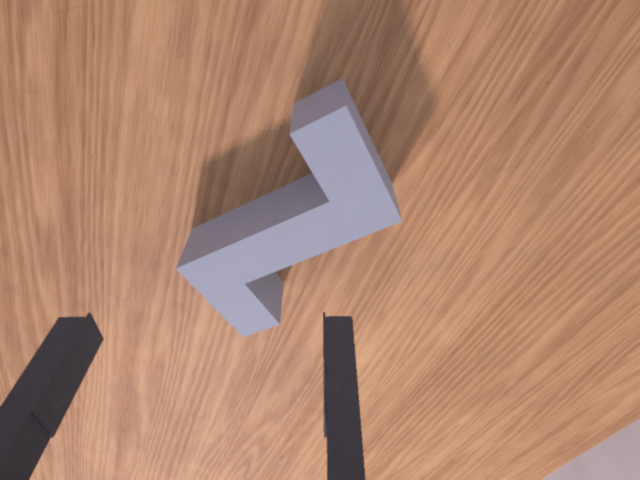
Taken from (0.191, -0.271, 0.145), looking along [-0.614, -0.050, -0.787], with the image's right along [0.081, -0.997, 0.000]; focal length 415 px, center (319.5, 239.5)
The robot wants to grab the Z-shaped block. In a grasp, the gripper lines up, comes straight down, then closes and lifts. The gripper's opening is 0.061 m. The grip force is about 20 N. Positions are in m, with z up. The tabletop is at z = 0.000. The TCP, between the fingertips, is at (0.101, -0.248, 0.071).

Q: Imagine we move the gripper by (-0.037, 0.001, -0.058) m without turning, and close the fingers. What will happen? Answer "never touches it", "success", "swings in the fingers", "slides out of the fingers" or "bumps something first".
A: success

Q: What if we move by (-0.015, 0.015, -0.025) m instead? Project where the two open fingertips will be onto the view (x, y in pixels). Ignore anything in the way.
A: (95, 296) and (275, 295)

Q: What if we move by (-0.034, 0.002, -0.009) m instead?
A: (128, 369) and (309, 369)

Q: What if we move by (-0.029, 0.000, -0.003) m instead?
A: (123, 378) and (314, 378)
